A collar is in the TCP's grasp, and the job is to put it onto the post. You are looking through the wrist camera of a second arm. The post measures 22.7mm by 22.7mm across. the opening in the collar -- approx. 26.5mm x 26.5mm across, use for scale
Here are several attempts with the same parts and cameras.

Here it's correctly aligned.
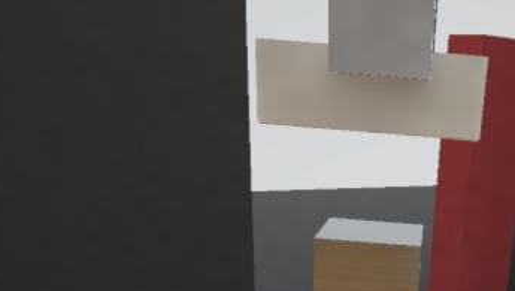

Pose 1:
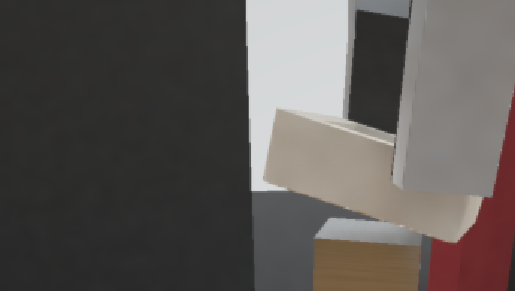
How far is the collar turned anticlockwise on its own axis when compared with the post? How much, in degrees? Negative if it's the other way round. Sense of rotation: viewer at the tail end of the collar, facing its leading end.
-9.5
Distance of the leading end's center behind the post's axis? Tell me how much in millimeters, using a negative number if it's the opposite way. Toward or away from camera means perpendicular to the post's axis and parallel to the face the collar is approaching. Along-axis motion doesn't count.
3.3
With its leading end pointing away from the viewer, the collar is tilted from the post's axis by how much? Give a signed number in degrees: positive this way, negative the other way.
-1.2
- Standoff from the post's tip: 5.6 mm

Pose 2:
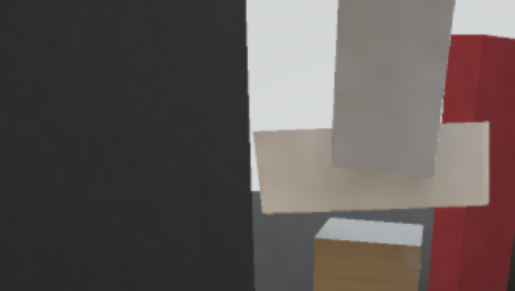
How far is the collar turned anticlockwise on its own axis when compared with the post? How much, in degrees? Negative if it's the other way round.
1.3
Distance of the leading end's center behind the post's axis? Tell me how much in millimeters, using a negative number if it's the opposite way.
-8.4
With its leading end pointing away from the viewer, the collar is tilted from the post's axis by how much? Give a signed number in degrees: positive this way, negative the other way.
-4.2
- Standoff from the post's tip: 8.5 mm

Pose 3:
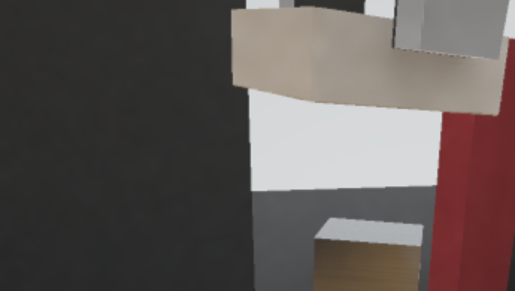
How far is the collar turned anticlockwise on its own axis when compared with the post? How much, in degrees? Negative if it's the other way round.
34.4
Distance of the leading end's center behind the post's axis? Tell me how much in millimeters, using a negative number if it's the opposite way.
-1.5
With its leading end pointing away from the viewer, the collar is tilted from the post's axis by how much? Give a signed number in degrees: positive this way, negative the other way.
0.8
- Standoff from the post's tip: 27.3 mm

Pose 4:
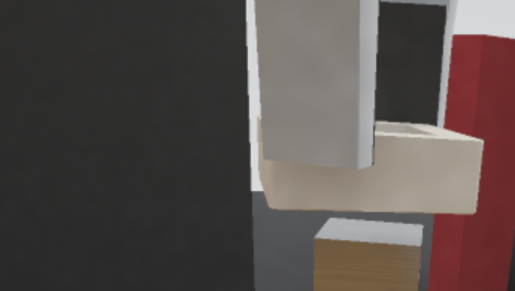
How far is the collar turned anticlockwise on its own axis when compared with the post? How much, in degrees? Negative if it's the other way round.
16.6
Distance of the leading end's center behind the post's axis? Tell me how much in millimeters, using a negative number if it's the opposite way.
0.5
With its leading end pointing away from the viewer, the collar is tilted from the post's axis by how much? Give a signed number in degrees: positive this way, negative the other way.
0.0
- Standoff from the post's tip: 7.9 mm
